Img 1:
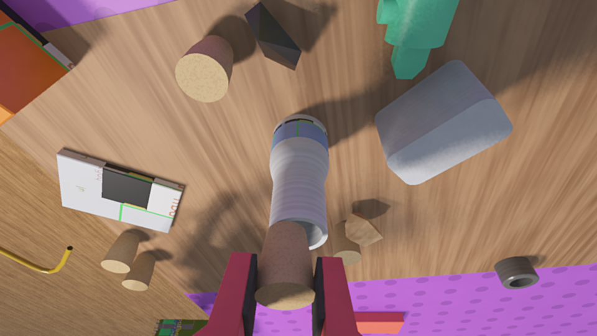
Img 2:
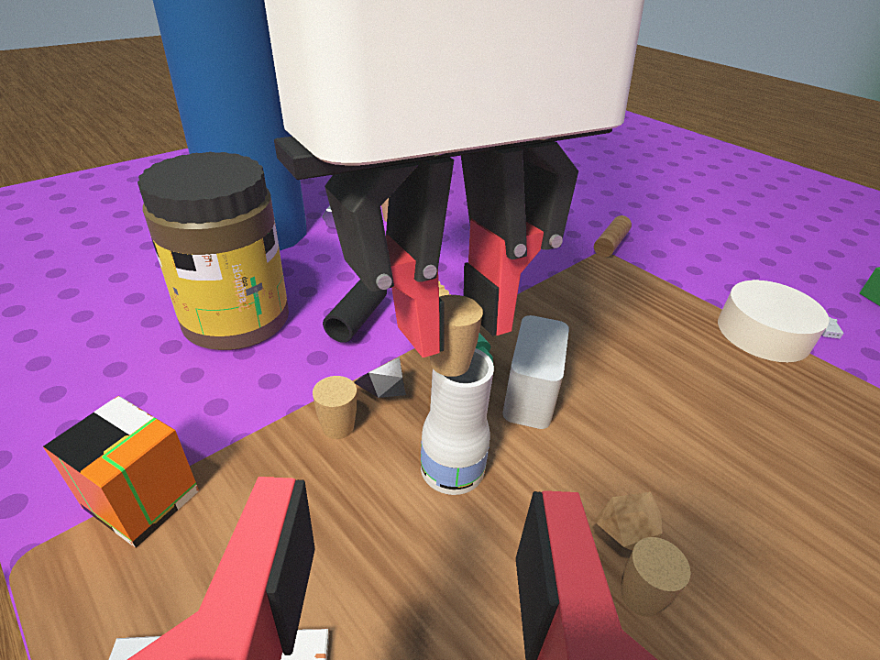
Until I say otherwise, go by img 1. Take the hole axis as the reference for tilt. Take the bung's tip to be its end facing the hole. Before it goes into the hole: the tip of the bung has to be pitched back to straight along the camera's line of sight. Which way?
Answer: Toward the lens
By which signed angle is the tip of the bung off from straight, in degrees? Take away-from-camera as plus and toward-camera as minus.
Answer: +2°
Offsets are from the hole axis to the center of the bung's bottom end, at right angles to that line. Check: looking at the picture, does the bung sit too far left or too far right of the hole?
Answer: Too far left
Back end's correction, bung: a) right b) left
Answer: b
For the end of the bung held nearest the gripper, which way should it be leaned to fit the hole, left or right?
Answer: left
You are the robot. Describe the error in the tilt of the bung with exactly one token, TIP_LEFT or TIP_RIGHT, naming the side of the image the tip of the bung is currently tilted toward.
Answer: TIP_LEFT
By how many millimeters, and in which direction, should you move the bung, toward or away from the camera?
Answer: 2.5 mm away from the camera
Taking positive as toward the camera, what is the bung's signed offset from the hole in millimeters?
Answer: +2.5 mm
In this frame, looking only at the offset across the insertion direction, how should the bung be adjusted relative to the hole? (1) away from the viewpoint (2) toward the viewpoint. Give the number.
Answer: 1
